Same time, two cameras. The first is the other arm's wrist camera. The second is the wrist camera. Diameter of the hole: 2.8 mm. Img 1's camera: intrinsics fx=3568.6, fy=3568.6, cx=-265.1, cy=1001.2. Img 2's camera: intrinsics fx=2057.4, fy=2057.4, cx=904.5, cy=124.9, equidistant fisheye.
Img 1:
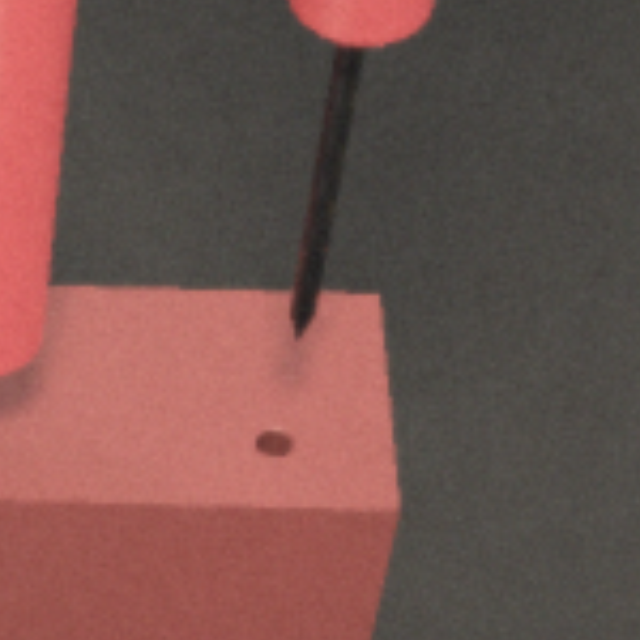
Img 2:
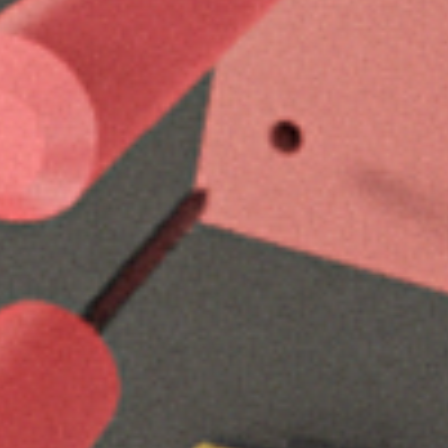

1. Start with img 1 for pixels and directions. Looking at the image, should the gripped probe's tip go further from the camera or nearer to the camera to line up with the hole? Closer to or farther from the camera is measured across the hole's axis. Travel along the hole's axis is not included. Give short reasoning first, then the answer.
Img 1: tip at (297, 339), hole at (274, 441)
Img 2: tip at (207, 188), hole at (285, 138)
Let g be the gap along the axis, d the offset away from img 1's camera, and s the offset to the right in img 1
s ≈ 0.3 mm
In img 1 it looks 7.4 mm out along the axis: 0.69 g + 0.72 d = 7.4
In img 2 it looks -2.0 mm across the axis (right is positive): 0.96 d + 0.29 s = -2.0
Solving: g = 13.0 mm, d = -2.2 mm
Final answer: further
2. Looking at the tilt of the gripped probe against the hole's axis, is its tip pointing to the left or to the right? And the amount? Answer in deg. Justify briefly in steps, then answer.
Tip at (297, 339)
20 mm back along its center line: (336, 128)
If it were straight, that would be at (336, 127)
The difference has a component of 0.1 px to the right
At about 14.88 px/mm, that's 0.1 / 14.88 = 0.0 mm
Its rear end leans asin(0.0 / 20) = 0° that way
Final answer: 0 degrees
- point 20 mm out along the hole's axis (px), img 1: (310, 246)
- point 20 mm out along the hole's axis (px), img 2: (205, 233)
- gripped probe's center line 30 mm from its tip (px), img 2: (54, 365)
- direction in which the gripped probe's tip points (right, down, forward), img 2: [0.01, -0.33, 0.94]
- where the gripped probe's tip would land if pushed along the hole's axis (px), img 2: (259, 129)
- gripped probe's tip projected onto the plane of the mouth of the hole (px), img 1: (274, 463)
